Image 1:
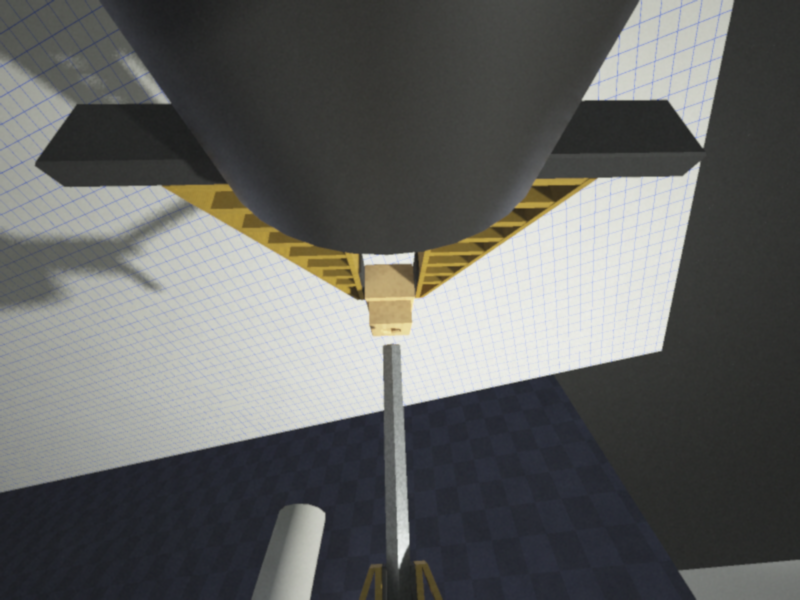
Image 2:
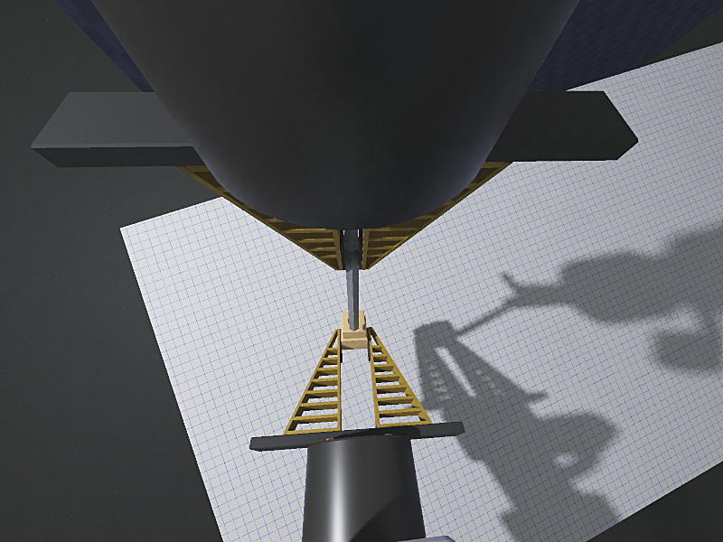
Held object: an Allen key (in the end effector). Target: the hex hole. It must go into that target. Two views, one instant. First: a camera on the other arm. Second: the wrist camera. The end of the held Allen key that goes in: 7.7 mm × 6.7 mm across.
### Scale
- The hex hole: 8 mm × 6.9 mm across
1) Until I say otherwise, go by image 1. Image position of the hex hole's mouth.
(391, 330)

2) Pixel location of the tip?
(391, 345)

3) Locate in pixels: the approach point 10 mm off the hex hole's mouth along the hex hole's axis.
(391, 354)

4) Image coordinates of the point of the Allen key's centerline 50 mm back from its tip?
(396, 504)

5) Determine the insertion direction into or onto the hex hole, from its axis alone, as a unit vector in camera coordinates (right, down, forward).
[-0.04, -0.93, 0.37]

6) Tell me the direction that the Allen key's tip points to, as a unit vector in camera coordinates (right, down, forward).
[-0.04, -0.93, 0.37]

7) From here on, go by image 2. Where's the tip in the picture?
(354, 326)

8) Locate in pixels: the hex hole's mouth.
(353, 320)

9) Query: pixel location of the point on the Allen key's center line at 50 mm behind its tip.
(352, 281)

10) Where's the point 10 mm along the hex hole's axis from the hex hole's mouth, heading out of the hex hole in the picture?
(353, 313)

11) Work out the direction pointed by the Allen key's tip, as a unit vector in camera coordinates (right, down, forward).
[-0.01, 0.67, 0.74]

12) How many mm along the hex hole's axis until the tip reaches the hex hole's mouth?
8 mm

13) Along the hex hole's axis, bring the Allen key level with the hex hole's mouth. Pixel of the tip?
(354, 332)

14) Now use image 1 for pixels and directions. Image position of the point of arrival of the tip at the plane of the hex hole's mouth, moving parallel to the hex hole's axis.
(390, 324)

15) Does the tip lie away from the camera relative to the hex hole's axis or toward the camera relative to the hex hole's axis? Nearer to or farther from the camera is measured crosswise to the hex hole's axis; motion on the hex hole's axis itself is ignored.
toward

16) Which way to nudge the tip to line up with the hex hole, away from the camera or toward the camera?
away

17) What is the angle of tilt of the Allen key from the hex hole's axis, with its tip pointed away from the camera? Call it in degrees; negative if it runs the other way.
0

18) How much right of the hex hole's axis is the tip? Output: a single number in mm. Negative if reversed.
0

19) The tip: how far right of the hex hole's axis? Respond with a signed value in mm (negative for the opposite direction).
0
